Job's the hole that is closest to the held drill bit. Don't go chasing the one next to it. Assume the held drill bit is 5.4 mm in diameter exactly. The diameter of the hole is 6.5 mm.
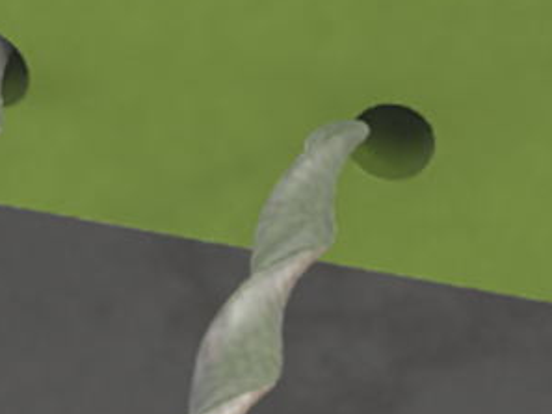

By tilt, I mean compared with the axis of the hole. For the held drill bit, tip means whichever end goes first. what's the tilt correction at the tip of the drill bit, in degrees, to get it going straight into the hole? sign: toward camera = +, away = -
-3°
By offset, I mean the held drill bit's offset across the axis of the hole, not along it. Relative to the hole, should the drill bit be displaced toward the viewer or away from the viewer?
Away from the viewer
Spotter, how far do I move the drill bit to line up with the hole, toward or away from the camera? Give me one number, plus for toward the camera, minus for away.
-2 mm
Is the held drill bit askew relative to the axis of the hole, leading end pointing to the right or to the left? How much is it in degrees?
Right, 9°
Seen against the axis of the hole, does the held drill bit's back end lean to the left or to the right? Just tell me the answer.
Left
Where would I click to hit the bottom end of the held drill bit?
(336, 137)
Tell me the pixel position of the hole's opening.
(391, 144)
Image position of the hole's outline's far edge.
(384, 180)
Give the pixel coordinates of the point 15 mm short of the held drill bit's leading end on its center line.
(278, 271)
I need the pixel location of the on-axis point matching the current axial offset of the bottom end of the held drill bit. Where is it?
(387, 165)
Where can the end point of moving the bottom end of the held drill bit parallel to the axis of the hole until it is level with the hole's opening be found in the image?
(340, 116)
